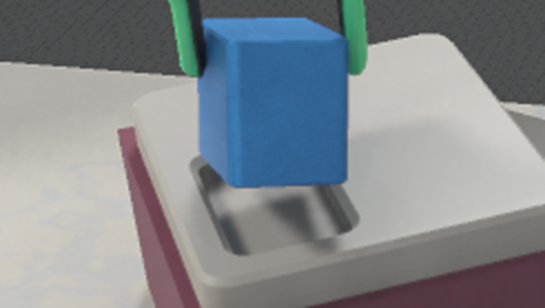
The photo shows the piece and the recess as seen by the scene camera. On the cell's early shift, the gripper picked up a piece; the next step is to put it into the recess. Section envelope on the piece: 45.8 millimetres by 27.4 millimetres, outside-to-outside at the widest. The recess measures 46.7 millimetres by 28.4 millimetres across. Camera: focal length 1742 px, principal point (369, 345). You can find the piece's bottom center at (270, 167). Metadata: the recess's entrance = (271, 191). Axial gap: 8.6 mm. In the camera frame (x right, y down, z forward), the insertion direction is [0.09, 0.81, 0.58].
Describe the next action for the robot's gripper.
Tilt the piece's top 7 degrees to the left and 19 degrees toward the viewer, pivoting on its bottom. Move the piece 0.5 mm to the left and 3.8 mm away from the viewer. Then push it straight in.
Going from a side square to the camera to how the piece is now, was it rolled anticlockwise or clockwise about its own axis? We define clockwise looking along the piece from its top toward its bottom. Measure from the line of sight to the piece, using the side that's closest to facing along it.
anticlockwise
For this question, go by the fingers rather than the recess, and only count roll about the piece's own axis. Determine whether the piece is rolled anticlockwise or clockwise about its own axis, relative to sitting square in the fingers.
anticlockwise
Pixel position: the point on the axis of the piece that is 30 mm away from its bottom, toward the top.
(269, 38)
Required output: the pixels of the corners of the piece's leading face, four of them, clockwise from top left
(199, 152), (304, 149), (347, 184), (232, 188)
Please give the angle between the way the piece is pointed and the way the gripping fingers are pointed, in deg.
22 degrees
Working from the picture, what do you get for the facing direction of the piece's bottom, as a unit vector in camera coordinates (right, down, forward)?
[-0.01, 0.96, 0.29]
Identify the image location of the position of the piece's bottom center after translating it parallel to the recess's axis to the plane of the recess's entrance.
(275, 199)
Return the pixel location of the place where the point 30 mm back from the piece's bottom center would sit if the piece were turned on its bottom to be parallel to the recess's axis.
(254, 51)
